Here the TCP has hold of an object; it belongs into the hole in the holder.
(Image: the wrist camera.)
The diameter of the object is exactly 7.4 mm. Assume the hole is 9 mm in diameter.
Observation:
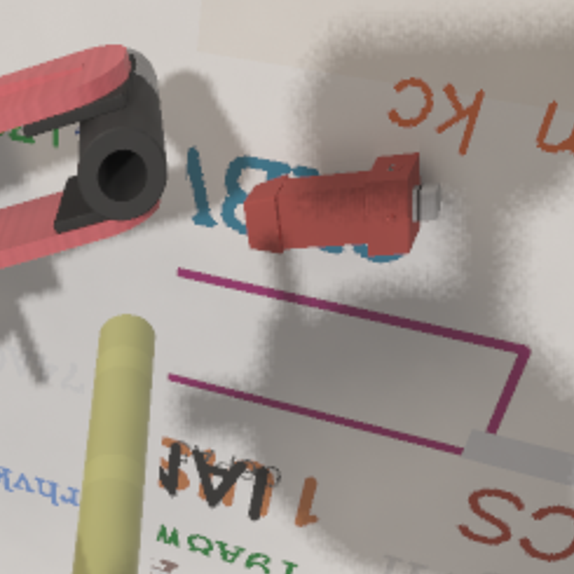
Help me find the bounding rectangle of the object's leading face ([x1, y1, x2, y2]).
[99, 314, 155, 359]

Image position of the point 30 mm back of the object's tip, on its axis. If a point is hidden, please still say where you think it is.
[110, 513]

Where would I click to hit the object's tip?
[127, 337]

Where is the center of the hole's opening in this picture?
[122, 176]

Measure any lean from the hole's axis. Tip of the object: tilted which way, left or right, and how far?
5° to the right

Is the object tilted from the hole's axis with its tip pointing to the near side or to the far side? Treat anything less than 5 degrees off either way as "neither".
Near side

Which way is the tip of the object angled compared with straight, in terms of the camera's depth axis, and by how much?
Toward the camera, 12°

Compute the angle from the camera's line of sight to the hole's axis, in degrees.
20 degrees

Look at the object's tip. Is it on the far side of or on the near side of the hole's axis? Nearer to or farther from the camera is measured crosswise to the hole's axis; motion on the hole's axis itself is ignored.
Near side

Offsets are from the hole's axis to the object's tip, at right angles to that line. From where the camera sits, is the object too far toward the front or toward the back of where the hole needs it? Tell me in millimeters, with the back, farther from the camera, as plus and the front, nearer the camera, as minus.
-3.5 mm

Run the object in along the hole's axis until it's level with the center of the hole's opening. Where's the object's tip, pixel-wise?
[121, 155]

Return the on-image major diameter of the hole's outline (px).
53 px

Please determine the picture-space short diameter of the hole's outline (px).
49 px

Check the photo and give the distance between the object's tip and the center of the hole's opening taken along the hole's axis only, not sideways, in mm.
65.1 mm
